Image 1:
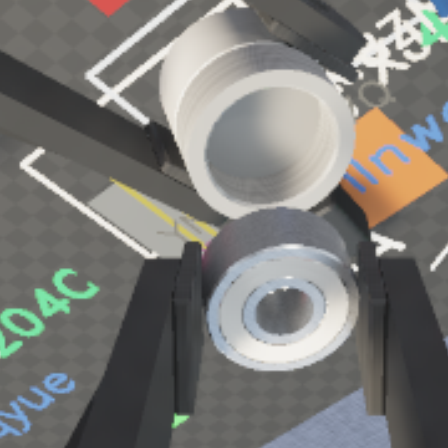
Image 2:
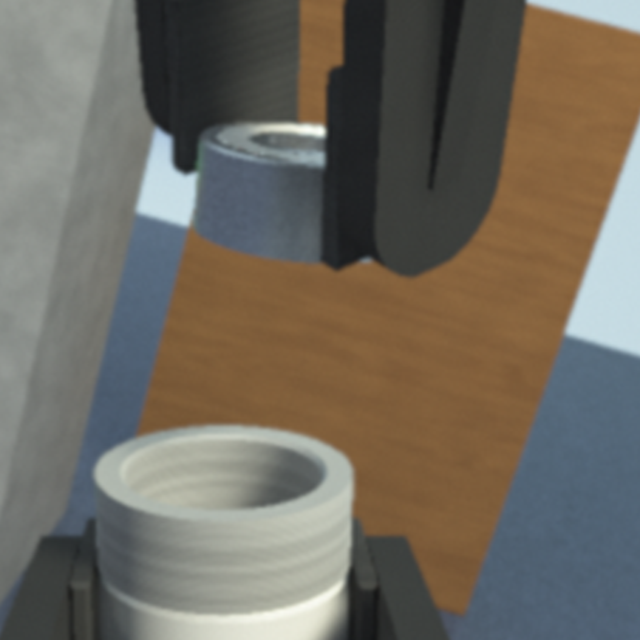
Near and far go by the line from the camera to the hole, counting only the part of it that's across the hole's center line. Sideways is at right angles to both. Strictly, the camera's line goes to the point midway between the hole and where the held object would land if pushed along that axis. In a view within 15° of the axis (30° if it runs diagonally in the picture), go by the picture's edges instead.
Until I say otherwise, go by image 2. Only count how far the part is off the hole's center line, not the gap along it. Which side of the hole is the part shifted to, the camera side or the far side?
The camera side, 2.7 mm.
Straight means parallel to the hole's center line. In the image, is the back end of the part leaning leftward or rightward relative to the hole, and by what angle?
Rightward, 5°
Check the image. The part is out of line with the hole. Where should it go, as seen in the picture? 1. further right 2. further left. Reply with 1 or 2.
2
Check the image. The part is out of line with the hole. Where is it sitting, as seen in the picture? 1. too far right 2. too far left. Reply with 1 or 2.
1
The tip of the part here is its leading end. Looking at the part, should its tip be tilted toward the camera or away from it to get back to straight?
toward
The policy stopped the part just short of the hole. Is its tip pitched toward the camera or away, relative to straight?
Its tip is pitched away from the camera.
